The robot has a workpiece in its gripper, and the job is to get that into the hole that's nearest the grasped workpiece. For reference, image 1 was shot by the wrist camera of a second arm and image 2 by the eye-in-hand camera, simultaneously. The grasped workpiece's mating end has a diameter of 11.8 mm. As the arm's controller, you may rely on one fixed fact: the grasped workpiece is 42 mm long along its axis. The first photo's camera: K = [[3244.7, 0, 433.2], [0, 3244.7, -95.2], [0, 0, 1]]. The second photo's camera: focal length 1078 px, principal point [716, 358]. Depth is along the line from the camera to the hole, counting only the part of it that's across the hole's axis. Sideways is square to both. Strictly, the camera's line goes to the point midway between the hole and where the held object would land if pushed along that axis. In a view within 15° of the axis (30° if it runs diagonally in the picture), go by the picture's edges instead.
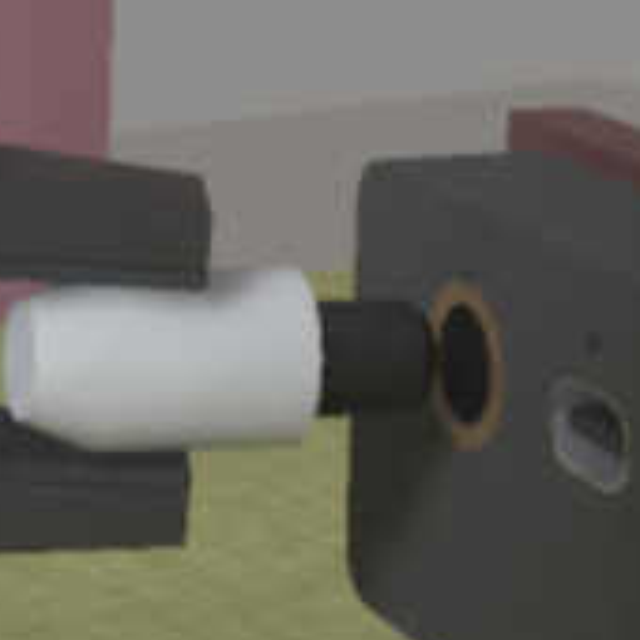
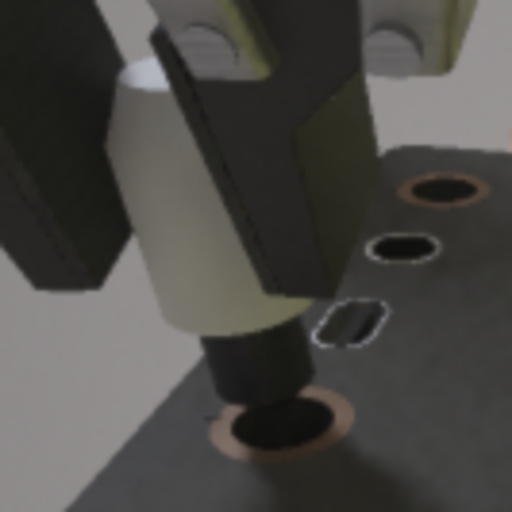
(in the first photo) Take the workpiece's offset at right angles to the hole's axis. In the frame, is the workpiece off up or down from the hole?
up
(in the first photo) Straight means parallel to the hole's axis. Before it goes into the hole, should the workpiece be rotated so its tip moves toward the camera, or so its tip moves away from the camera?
It should be rotated so its tip moves away from the camera.
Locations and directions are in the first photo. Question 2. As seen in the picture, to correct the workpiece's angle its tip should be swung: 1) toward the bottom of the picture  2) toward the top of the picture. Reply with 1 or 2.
2
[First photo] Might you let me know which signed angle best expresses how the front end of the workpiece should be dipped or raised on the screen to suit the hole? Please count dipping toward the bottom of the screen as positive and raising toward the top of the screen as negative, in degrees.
-4°
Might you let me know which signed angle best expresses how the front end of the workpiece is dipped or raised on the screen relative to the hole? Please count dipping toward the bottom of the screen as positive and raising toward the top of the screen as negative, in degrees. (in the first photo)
+4°
